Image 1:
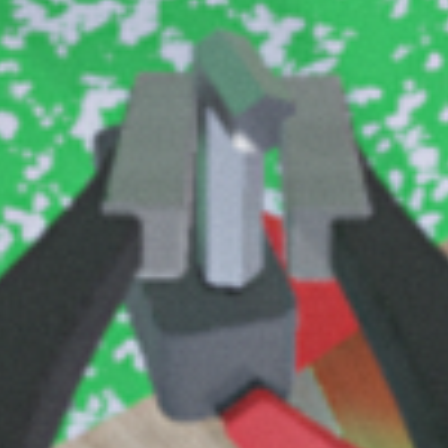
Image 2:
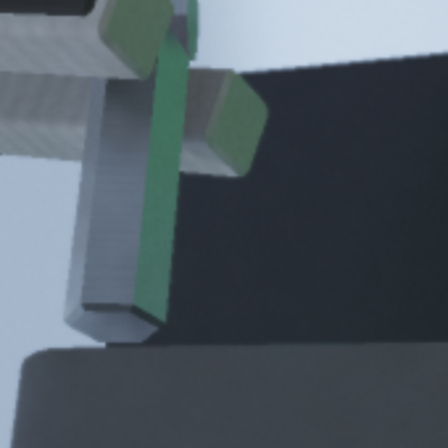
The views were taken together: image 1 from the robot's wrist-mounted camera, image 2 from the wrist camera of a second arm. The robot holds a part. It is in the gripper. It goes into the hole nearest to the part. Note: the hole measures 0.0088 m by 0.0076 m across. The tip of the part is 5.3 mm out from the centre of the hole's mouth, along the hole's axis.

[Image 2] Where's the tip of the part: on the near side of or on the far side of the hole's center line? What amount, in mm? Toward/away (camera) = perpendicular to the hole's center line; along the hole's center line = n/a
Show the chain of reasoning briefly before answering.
Image 2: tip at [113, 327], hole at [164, 382]
Image 1: tip at [229, 268], hole at [226, 272]
Let g be the gap along the axis, d the offset away from image 2's camera, and s the offset to the right in image 2
s ≈ -4.5 mm
In image 2 it looks 4.1 mm out along the axis: 0.93 g - 0.36 d - 0.01 s = 4.1
In image 1 it looks 0.3 mm across the axis (right is positive): -0.85 d - 0.53 s = 0.3
Solving: g = 5.3 mm, d = 2.5 mm
So: 2.5 mm to the far side

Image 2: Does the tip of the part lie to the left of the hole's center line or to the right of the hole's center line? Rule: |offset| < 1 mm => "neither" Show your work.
Tip at [113, 327], hole at [164, 382]
Gap along the axis ≈ 5.3 mm
Pushed straight in, it lands at [107, 388]
Its miss has a component of 57.0 px left
Scale that way ≈ 12.74 px/mm
Offset = 57.0 / 12.74 = 4.5 mm
So: left

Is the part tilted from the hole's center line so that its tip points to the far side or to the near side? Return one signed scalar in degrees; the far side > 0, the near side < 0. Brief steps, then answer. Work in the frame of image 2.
Tip at [113, 327]
20 mm back along its center line: [136, 115]
If it were straight, that would be at [136, 115]
The difference has a component of 0.0 px to the near side
At about 5.85 px/mm, that's 0.0 / 5.85 = 0.0 mm
Its back end leans asin(0.0 / 20) = 0° that way
So: 0
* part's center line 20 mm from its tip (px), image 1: [230, 144]
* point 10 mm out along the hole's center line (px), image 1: [227, 214]
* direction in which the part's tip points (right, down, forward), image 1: [0.00, 0.84, 0.54]
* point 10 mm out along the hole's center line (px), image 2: [175, 267]
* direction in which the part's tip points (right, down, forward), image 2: [-0.03, 0.90, -0.43]
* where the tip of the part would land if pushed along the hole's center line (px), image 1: [229, 298]

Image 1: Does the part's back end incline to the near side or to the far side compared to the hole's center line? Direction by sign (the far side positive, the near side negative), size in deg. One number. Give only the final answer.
0

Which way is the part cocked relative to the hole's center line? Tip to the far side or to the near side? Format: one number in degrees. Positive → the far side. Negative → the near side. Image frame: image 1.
0
